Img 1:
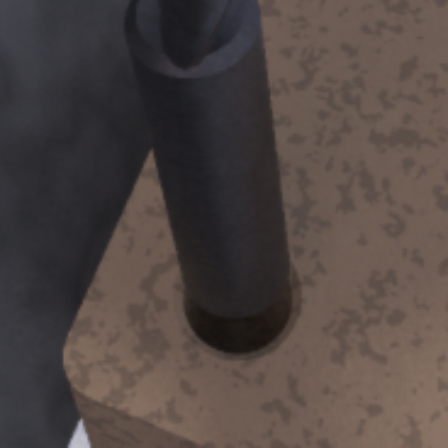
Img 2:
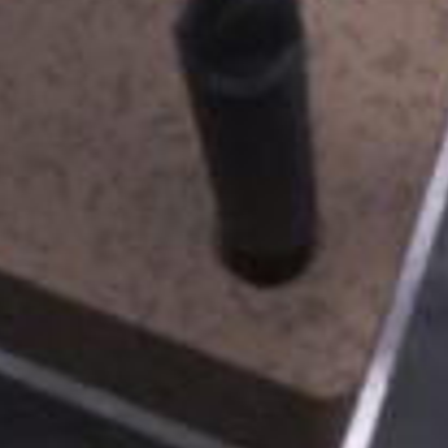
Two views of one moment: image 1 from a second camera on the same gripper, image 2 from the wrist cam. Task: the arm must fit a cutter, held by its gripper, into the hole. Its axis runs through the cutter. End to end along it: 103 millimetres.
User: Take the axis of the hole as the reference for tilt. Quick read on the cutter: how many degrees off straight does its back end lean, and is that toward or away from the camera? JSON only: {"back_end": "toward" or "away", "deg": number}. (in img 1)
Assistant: {"back_end": "away", "deg": 5}

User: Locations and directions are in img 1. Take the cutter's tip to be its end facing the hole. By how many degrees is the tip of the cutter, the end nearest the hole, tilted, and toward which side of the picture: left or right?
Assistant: 3° to the right

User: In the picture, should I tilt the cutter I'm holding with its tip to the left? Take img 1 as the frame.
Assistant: Yes

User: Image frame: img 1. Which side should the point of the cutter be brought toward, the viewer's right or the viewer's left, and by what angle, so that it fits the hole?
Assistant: The viewer's left, 3°
